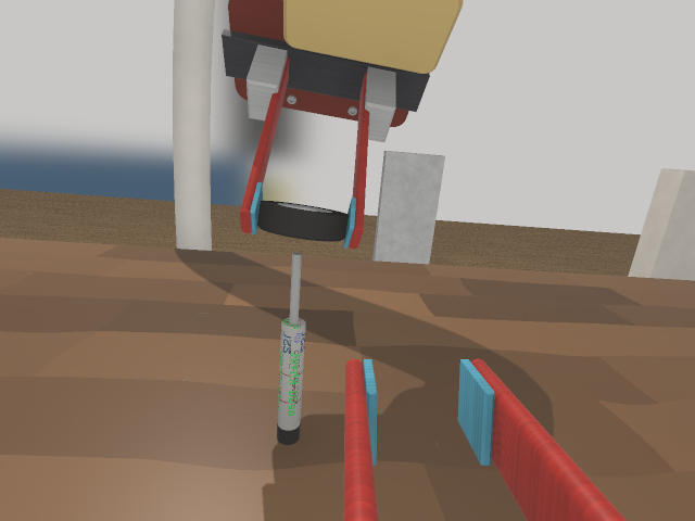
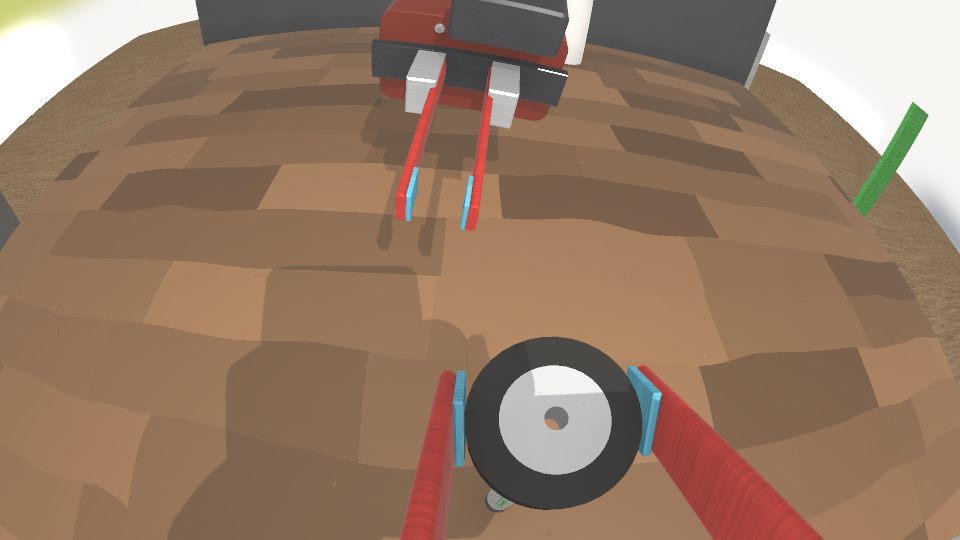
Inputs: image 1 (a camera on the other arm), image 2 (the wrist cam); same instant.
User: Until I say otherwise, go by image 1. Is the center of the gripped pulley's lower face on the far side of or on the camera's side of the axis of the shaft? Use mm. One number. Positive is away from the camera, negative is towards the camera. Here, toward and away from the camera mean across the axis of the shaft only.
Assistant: -1.7
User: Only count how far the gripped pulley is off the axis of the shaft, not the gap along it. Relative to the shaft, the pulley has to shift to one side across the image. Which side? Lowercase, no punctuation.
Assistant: left
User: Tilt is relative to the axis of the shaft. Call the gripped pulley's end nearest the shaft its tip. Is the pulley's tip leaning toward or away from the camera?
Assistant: It's leaning toward the camera.
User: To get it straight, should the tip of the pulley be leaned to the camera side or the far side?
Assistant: Lean it 5° to the far side.
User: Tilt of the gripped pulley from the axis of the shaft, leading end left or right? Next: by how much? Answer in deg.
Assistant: Left, 5°
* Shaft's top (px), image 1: (297, 253)
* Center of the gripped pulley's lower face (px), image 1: (301, 232)
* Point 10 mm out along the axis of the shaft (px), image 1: (298, 228)
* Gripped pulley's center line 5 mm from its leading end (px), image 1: (303, 219)
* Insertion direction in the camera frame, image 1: [-0.08, 0.95, 0.29]
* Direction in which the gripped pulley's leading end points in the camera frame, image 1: [-0.16, 0.97, 0.18]
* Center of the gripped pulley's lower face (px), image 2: (548, 429)
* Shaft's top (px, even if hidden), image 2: (545, 448)
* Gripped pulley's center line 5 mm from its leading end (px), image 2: (552, 423)
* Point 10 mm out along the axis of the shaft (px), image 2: (557, 435)
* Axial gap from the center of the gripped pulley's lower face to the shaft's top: 8.9 mm
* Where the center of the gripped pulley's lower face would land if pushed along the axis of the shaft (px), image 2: (539, 441)
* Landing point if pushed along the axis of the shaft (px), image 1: (300, 255)
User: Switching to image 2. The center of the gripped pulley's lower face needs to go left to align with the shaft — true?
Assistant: No
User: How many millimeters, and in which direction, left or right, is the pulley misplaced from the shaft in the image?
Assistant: 1.5 mm, left
